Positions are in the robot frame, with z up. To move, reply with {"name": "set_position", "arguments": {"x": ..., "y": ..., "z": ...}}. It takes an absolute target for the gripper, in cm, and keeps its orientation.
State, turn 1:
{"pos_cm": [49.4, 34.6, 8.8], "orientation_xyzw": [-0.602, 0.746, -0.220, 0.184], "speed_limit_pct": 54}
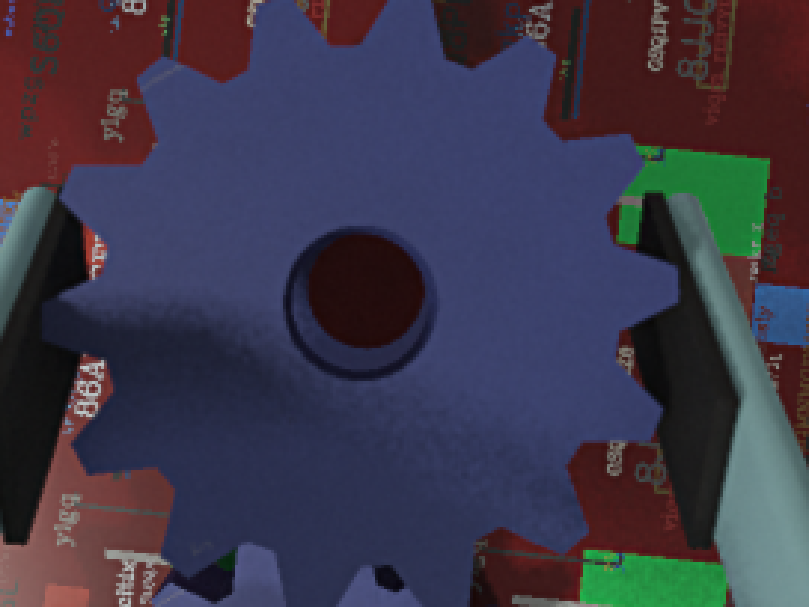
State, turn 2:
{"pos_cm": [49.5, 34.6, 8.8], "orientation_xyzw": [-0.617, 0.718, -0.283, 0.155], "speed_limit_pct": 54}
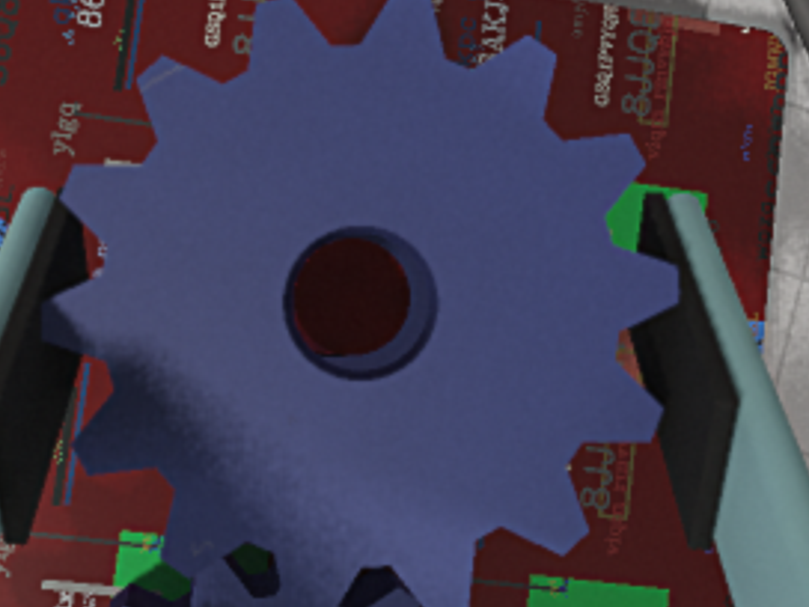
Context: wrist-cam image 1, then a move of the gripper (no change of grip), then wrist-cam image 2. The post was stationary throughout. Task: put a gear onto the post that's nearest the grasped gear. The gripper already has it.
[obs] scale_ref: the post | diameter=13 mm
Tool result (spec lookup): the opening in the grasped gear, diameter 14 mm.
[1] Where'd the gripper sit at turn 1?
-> [49.4, 34.6, 8.8]
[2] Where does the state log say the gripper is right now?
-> [49.5, 34.6, 8.8]
